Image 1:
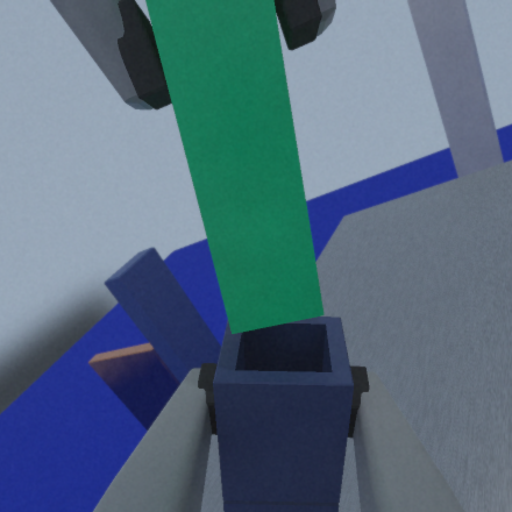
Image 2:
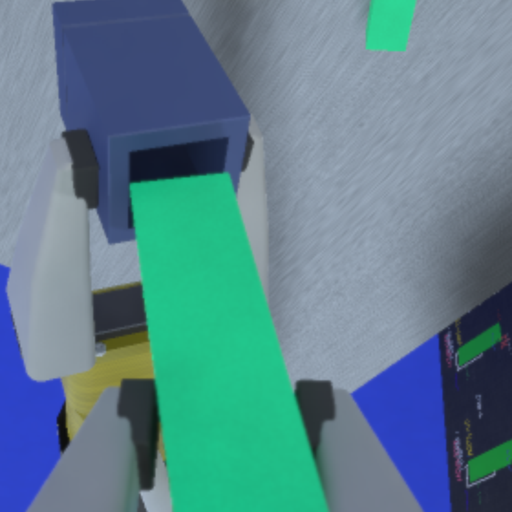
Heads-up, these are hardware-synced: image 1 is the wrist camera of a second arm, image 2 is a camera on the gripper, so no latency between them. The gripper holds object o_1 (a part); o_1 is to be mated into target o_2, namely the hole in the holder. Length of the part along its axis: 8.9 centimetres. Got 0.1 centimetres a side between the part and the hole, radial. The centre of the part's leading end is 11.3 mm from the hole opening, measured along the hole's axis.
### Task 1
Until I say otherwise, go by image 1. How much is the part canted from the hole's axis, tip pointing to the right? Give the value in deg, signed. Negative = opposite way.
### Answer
11.5

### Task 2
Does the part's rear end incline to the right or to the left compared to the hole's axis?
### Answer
Left

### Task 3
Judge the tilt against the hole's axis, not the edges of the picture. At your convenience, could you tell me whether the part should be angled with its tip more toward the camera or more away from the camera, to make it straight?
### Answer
Away

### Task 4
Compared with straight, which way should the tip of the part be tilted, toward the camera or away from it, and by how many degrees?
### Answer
Away from the camera, 6.9°

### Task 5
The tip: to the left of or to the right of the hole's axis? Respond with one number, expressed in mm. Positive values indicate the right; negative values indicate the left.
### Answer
-2.5

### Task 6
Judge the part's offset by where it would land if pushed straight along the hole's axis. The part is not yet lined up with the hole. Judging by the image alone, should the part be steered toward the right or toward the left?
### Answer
Toward the right

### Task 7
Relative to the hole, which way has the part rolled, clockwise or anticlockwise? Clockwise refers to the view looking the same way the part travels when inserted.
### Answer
Anticlockwise

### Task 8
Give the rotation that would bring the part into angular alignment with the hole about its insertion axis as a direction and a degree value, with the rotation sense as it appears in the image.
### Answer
clockwise 5.5 deg

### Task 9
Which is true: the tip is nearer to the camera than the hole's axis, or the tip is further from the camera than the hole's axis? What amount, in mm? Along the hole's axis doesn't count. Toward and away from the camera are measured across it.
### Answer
0.1 mm nearer
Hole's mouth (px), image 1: (284, 345)
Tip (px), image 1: (275, 308)
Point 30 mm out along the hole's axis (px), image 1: (286, 238)
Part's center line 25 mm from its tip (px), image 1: (254, 210)
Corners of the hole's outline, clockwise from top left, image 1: (243, 322), (325, 324), (332, 372), (235, 370)
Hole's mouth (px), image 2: (176, 184)
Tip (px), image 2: (181, 218)
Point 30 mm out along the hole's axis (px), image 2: (219, 273)
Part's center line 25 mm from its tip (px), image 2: (196, 290)
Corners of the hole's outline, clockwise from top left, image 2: (129, 151), (229, 136), (217, 212), (128, 228)
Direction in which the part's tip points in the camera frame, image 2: [-0.14, -0.74, 0.66]
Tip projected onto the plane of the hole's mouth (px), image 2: (167, 186)
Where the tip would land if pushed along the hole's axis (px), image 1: (275, 345)
